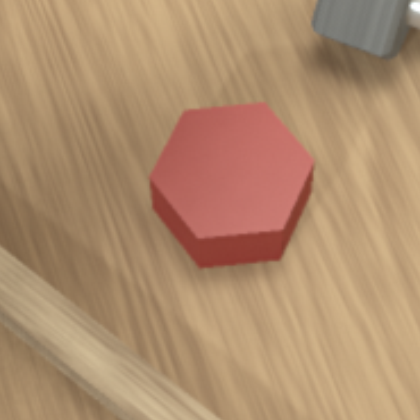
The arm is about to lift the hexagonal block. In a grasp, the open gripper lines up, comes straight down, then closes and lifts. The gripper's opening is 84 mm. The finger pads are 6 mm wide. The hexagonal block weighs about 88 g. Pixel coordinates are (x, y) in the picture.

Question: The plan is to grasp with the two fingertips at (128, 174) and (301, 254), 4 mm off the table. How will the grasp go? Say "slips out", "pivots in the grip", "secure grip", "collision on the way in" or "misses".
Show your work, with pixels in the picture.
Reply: Way in: clear.
The fingers overlap it by 28 mm from their tips.
Width at the pads: 60 mm
Once gripped, the pads press on it head-on.
Weight: about 88 g
Center of mass: (232, 185), 11 mm horizontally from the middle of where it's gripped
The pads can hold that.
Answer: secure grip
